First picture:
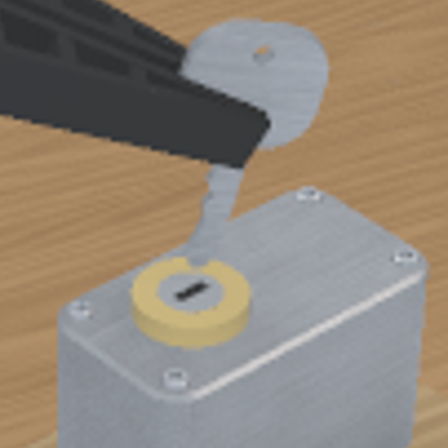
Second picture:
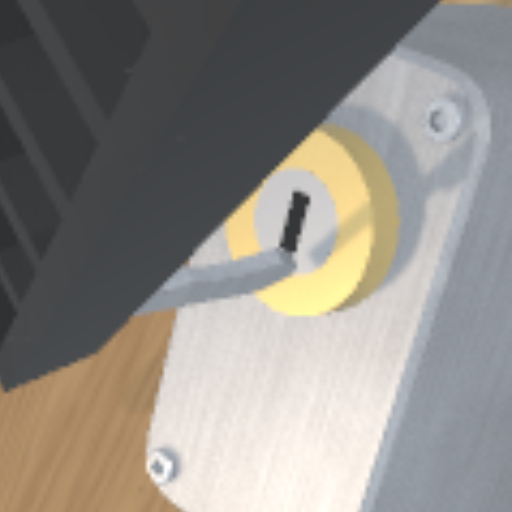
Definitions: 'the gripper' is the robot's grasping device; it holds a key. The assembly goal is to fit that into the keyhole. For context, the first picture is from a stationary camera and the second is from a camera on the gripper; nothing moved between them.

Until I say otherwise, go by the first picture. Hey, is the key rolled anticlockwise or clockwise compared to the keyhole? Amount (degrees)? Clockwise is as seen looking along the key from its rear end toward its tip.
Clockwise, 32 deg
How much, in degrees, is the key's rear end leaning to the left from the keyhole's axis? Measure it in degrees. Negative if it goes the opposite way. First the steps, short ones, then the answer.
Tip at (194, 263)
50 mm back along its center line: (259, 59)
If it were straight, that would be at (202, 45)
The difference has a component of 57.3 px to the right
At about 5.42 px/mm, that's 57.3 / 5.42 = 10.6 mm
Its rear end leans asin(10.6 / 50) = 12° that way, so its tip points to the left
Answer: -12
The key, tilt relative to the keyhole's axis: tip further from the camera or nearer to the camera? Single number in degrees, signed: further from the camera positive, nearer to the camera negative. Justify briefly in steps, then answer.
If it were straight, the key would be seen about 54° from end-on
It's seen about 52° from end-on
Its rear end leans 54 - 52 = 2° nearer to the camera, so its tip points further from the camera
Answer: 2
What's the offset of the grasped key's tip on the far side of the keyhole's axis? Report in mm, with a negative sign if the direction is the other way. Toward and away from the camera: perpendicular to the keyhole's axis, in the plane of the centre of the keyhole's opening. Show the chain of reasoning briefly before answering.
The first picture: tip at (194, 263), keyhole at (191, 291)
The second picture: tip at (290, 264), keyhole at (294, 222)
Let g be the gap along the axis, d the offset away from the first picture's camera, and s the offset to the right in the first picture
s ≈ 0.5 mm
In the first picture it looks 5.5 mm out along the axis: 0.8 g + 0.6 d = 5.5
In the second picture it looks 4.9 mm across the axis (down is positive): 0.95 d + 0.32 s = 4.9
Solving: g = 3.1 mm, d = 5.0 mm
Answer: 5.0
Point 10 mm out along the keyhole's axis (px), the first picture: (192, 250)
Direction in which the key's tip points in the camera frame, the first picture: [-0.21, 0.76, 0.62]
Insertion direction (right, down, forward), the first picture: [0.00, 0.81, 0.58]
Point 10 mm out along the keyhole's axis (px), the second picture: (236, 230)
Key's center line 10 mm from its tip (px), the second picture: (219, 277)
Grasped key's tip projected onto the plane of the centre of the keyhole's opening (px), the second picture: (307, 261)
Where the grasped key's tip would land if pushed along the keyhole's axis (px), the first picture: (194, 276)
